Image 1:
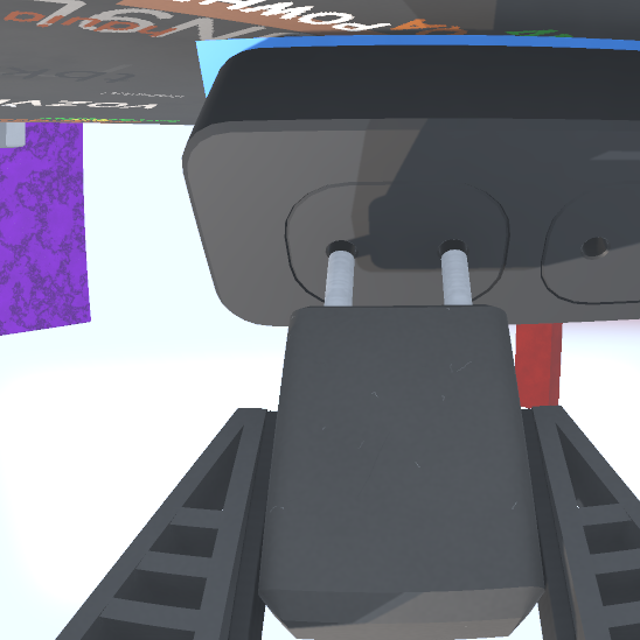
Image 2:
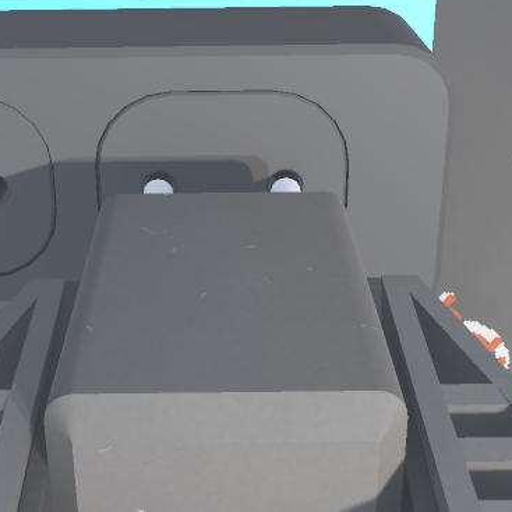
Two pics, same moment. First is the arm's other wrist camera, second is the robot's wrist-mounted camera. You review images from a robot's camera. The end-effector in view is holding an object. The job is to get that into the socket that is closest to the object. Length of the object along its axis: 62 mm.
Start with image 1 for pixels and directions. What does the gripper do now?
It's lined up and straight, so push it straight in.
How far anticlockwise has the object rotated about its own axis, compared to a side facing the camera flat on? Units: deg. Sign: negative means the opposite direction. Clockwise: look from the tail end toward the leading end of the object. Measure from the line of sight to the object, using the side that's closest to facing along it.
0
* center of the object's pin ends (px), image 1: [397, 257]
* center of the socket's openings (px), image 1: [397, 251]
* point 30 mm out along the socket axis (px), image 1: [398, 401]
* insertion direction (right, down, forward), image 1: [-0.02, -0.64, 0.77]
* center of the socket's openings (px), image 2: [222, 186]
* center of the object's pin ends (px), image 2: [222, 190]
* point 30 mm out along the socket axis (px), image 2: [224, 290]
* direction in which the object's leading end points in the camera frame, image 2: [0.00, -0.36, 0.93]
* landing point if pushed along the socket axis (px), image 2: [221, 186]
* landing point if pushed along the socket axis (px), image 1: [397, 251]
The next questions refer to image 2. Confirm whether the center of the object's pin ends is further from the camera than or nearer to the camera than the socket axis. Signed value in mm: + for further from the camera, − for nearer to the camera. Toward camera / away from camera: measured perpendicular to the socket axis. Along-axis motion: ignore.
0.0
